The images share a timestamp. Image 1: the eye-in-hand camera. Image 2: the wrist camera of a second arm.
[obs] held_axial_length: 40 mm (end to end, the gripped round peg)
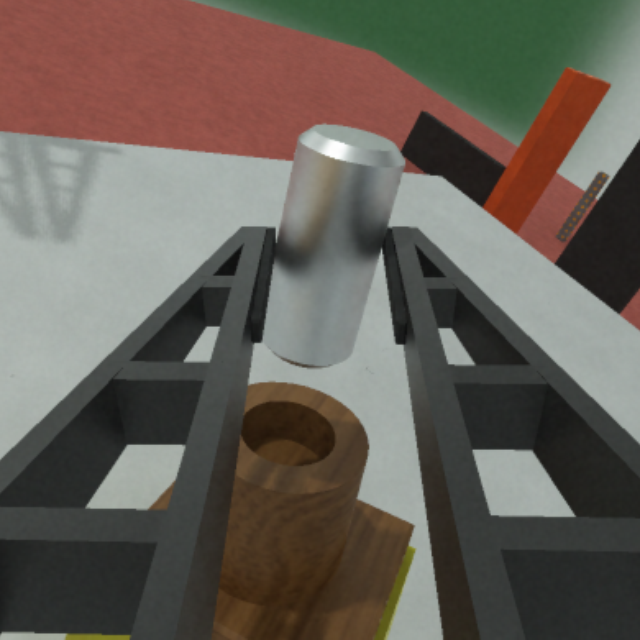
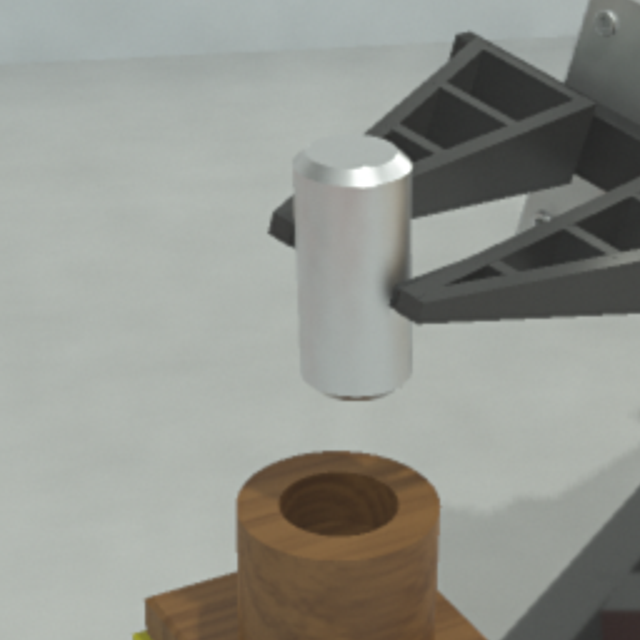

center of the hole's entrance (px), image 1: (288, 431)
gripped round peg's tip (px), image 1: (303, 346)
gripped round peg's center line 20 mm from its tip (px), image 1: (327, 249)
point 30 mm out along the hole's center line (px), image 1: (313, 303)
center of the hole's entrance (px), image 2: (339, 503)
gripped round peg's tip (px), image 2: (356, 380)
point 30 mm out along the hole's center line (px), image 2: (341, 348)
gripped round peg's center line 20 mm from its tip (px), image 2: (354, 270)
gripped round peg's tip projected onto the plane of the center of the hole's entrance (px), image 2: (354, 495)
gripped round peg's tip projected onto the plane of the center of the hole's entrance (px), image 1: (285, 442)
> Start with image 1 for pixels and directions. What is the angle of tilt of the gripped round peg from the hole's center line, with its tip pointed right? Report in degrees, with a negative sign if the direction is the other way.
-2
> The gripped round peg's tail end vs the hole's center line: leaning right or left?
right
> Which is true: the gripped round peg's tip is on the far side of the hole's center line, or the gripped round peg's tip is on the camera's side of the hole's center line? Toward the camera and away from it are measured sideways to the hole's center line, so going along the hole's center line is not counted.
camera's side
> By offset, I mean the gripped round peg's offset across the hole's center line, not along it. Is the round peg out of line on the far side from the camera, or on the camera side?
On the camera side, 4 mm.
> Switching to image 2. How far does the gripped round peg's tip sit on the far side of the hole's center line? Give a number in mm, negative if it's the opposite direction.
3
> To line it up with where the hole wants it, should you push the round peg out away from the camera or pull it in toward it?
Pull in
